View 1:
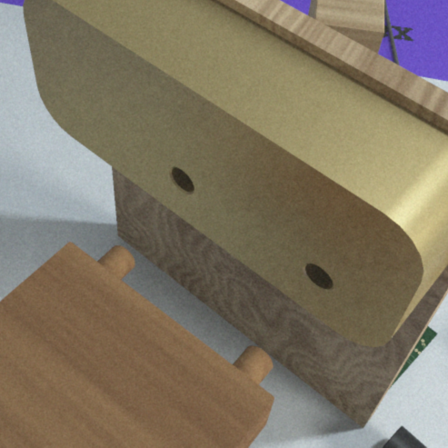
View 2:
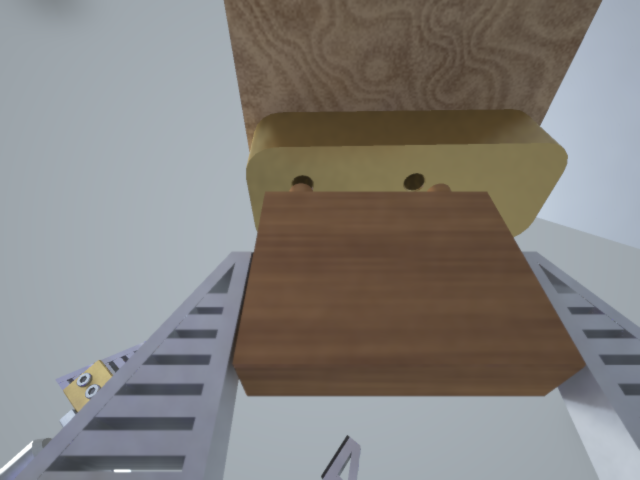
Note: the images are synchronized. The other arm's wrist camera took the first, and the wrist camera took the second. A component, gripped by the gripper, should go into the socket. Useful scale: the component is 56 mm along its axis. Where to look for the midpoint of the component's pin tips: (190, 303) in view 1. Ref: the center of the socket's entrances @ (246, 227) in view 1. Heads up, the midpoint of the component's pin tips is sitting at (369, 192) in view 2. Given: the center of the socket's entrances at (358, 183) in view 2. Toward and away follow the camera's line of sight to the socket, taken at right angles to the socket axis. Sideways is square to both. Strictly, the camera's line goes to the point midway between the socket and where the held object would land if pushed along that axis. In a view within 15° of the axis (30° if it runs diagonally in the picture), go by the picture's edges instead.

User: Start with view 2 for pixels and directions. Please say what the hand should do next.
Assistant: Move the component 2.8 mm left and 10.2 mm to the far side. Then slide it straight in.
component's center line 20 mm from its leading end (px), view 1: (131, 365)
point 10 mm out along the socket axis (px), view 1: (218, 254)
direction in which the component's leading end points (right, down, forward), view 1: [0.62, -0.58, 0.52]
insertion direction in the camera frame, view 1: [0.65, -0.58, 0.50]
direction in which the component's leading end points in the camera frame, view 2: [0.00, -0.72, 0.70]
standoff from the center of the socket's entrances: 19.1 mm
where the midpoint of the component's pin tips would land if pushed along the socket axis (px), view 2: (361, 157)
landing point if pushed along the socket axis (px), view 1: (242, 251)
